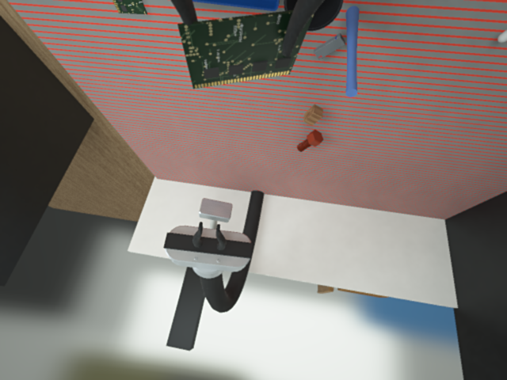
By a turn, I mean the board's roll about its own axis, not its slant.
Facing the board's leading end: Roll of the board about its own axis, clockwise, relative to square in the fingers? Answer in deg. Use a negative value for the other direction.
15
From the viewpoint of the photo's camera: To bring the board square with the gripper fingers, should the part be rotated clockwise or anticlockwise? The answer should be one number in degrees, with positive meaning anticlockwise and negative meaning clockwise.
-15
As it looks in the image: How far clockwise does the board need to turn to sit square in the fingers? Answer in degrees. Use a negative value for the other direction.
15
